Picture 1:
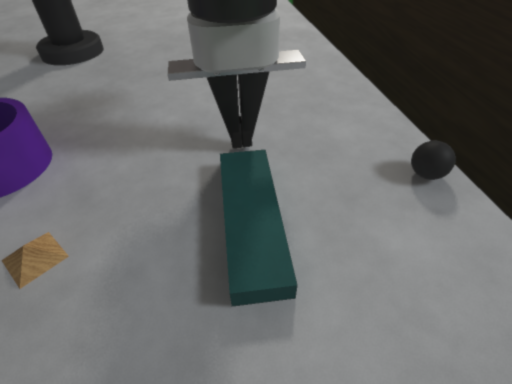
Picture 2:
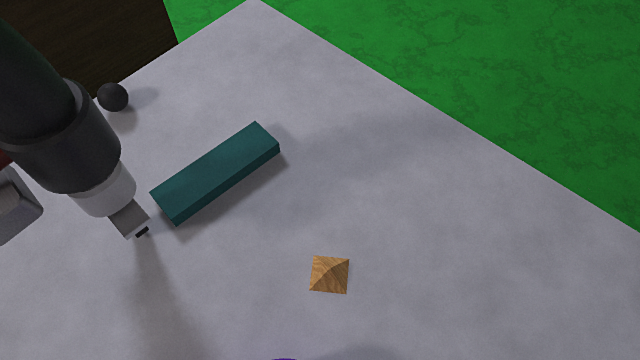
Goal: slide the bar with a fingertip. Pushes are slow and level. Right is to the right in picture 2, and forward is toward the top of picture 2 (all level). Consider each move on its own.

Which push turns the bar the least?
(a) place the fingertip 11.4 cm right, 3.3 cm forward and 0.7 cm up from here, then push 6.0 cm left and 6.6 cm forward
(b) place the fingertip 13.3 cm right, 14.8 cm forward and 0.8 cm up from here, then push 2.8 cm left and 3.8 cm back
(b)

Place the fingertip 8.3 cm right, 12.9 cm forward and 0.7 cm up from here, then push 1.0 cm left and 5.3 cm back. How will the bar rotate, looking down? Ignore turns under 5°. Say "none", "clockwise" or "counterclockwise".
clockwise

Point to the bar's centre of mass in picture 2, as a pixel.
(217, 171)
